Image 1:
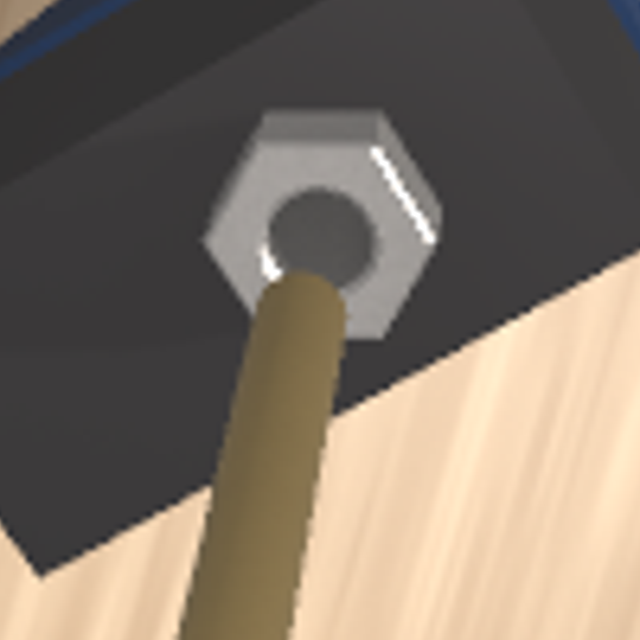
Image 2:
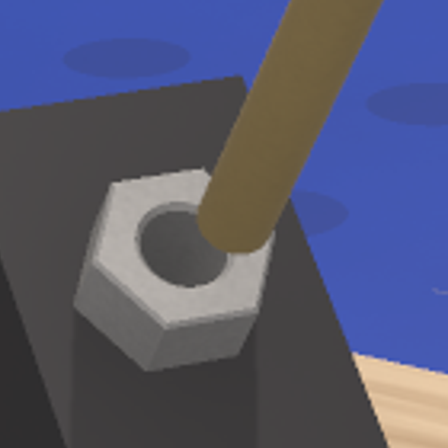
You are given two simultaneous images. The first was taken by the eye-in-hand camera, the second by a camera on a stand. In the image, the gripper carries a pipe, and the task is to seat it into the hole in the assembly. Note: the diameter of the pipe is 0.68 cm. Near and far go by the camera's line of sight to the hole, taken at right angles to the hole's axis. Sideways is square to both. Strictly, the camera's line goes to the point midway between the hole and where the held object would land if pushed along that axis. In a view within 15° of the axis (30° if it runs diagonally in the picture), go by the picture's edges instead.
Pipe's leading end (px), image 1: [301, 315]
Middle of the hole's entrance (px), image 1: [319, 244]
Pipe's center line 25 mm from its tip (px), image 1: [272, 453]
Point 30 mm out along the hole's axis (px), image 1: [286, 401]
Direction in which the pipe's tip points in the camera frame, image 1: [0.01, -0.52, 0.85]
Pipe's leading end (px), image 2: [234, 221]
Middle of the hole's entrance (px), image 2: [185, 245]
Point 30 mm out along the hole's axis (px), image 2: [271, 54]
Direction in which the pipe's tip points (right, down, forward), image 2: [-0.23, 0.55, 0.80]
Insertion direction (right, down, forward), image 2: [-0.23, 0.55, 0.80]
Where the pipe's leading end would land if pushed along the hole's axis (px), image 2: [214, 263]
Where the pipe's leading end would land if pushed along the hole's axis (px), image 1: [308, 281]

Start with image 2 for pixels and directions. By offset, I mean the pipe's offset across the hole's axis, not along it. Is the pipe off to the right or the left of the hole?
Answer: It's off to the right.

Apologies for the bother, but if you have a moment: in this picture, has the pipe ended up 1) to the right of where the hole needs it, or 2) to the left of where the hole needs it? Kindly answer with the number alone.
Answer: 1

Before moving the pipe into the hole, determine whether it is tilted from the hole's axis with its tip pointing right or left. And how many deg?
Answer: 0.0°
